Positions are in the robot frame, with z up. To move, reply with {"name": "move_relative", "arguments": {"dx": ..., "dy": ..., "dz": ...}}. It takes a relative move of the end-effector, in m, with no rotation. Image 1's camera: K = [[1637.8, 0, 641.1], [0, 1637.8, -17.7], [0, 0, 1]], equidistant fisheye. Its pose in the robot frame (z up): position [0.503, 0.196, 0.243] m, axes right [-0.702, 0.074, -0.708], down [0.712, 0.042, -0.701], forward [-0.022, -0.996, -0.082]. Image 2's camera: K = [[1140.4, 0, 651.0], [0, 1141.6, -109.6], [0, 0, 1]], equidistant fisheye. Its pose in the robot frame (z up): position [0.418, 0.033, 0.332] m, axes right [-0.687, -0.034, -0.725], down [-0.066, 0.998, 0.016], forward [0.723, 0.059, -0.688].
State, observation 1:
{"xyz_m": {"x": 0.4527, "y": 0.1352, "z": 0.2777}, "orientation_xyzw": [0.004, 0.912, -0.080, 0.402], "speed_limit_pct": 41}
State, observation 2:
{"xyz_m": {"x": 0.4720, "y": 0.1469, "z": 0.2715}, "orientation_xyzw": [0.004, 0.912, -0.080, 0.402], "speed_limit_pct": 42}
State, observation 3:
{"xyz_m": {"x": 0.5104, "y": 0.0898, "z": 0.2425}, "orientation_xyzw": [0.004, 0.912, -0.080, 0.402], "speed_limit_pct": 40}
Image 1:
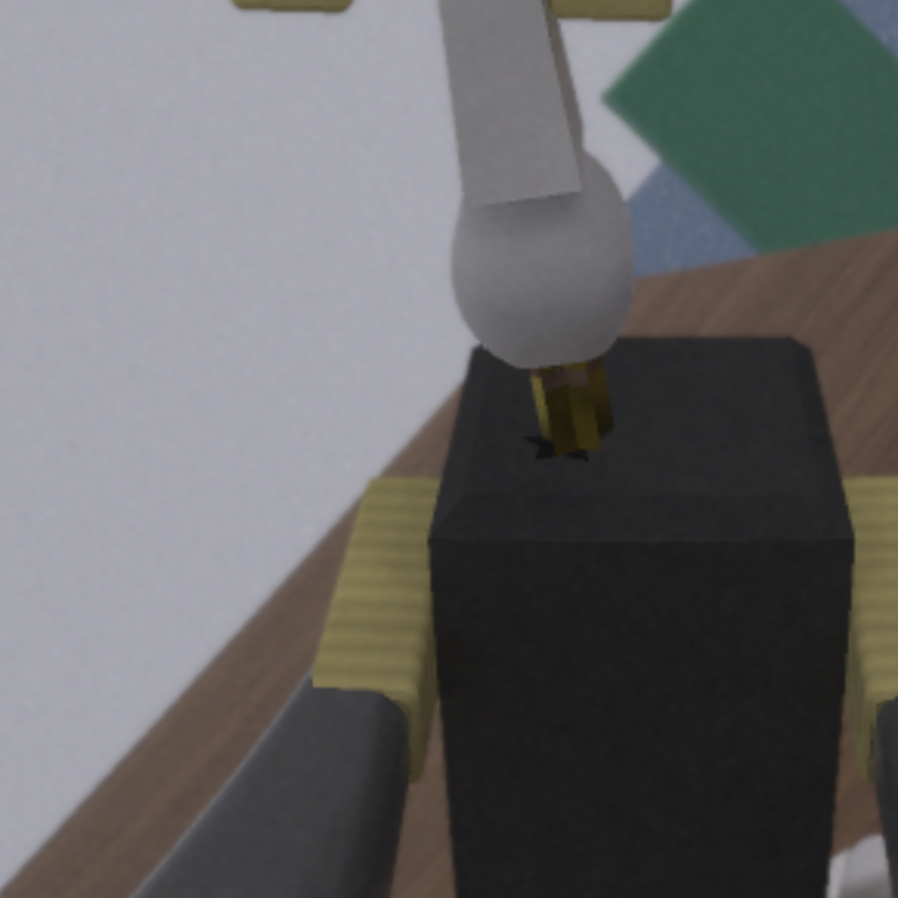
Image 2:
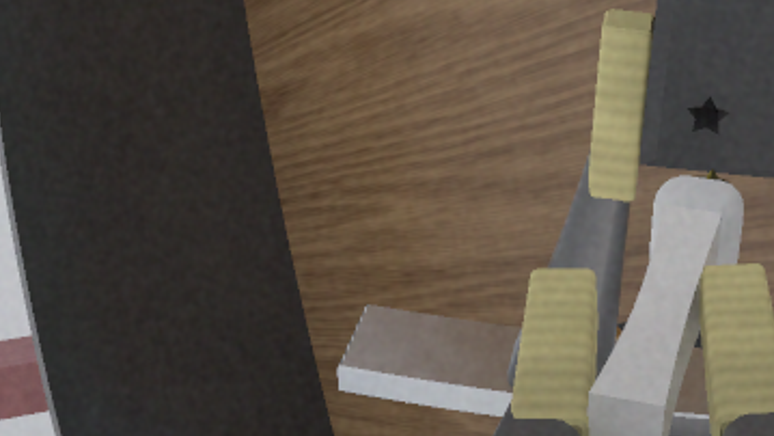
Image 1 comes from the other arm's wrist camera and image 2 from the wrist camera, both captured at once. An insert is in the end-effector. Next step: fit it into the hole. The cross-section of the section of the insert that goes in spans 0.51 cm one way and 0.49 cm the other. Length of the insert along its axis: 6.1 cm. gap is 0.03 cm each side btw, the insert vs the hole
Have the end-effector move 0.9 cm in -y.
{"name": "move_relative", "arguments": {"dx": 0.0000, "dy": -0.0090, "dz": 0.0000}}
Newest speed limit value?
40%
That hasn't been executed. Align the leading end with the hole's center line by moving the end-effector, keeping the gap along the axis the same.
{"name": "move_relative", "arguments": {"dx": -0.0003, "dy": -0.0084, "dz": 0.0017}}
